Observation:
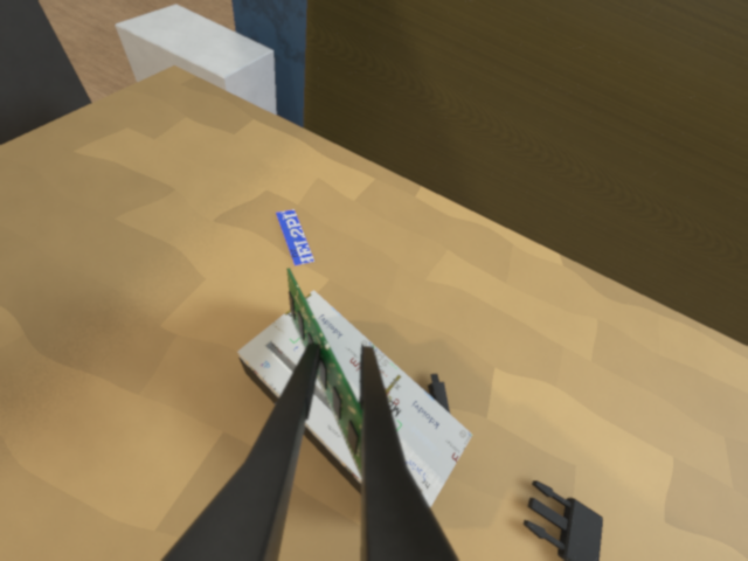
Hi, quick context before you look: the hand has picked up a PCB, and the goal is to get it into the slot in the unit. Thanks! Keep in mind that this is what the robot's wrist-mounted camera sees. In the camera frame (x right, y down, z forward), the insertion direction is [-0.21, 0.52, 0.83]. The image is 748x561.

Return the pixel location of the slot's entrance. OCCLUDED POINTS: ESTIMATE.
[339, 413]
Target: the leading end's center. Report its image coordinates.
[327, 397]
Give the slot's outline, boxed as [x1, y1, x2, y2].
[266, 341, 420, 496]
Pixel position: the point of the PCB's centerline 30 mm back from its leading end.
[327, 354]
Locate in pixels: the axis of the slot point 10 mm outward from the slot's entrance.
[341, 409]
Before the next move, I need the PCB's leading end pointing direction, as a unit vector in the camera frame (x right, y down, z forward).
[-0.09, 0.77, 0.63]
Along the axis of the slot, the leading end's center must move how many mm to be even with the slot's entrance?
Unclear when looking along the axis: about 8 to 26 mm. A look from the side would help.
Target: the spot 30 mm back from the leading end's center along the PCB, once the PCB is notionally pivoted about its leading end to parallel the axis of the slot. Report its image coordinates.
[334, 378]
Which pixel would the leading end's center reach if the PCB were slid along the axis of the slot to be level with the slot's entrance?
[323, 405]
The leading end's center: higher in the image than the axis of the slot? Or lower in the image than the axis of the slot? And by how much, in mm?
higher, 3 mm
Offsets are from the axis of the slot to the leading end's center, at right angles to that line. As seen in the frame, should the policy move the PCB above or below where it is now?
Below
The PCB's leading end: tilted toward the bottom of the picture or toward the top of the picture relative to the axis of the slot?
down
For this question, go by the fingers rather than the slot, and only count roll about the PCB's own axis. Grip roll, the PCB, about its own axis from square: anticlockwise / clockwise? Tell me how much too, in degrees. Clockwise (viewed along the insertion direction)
anticlockwise, 27°
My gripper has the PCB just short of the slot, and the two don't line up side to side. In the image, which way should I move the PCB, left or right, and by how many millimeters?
Right, 8 mm
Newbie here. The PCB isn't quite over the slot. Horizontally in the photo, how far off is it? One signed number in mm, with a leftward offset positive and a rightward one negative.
+8 mm
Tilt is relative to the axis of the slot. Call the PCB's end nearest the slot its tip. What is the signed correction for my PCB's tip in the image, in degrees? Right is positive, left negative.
-6°
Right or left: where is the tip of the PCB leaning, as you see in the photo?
right
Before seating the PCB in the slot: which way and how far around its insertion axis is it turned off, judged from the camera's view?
clockwise 25°
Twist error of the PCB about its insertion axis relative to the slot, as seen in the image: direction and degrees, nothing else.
clockwise 25°
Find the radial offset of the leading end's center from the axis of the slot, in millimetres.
8 mm
